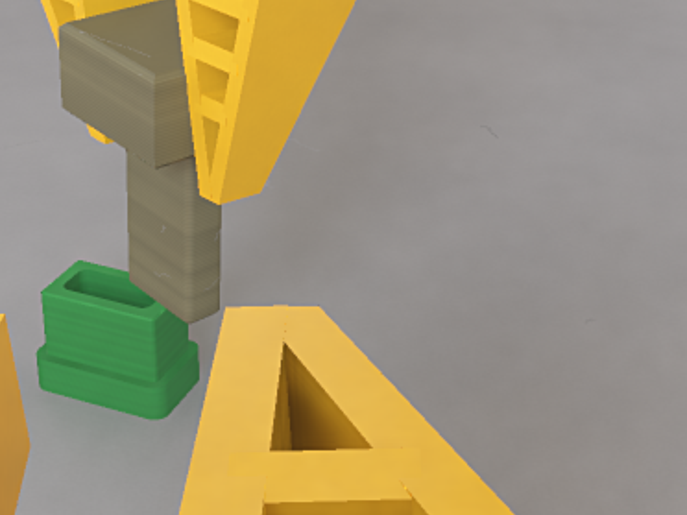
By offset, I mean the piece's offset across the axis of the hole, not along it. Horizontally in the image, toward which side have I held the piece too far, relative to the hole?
The right.

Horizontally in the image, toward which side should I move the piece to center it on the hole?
The left.

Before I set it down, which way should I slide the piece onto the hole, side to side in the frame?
Left

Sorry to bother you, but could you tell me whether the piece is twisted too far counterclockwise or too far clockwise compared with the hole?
Clockwise

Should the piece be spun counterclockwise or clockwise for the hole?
Counterclockwise

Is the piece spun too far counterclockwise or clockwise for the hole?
Clockwise

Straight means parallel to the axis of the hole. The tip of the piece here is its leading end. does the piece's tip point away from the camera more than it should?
yes

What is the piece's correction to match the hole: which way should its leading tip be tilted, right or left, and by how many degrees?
Right, 1.5 degrees

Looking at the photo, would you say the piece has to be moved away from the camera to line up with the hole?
Yes

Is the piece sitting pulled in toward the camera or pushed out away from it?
Pulled in toward the camera, 28.6 mm.

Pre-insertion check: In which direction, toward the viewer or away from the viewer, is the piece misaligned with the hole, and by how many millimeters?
Toward the viewer, 28.6 mm
